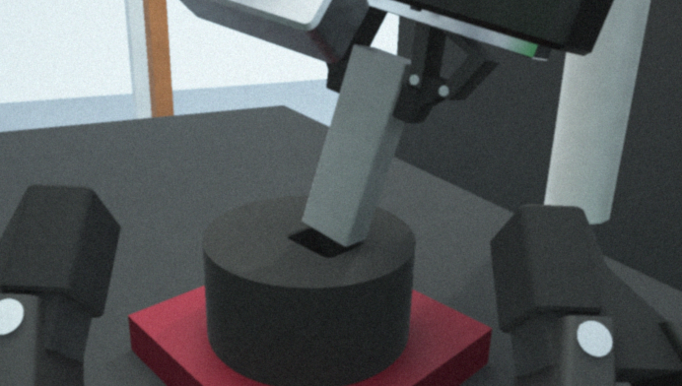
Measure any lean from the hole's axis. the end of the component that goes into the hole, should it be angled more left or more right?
right
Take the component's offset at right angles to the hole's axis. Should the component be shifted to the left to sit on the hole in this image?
Yes
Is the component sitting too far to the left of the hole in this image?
No
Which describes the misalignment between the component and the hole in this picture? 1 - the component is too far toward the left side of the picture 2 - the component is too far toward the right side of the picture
2
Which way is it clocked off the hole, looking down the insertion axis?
Counterclockwise
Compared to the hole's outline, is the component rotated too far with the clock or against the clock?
against
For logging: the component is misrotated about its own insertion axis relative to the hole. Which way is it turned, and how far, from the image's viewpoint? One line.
counterclockwise 10 degrees
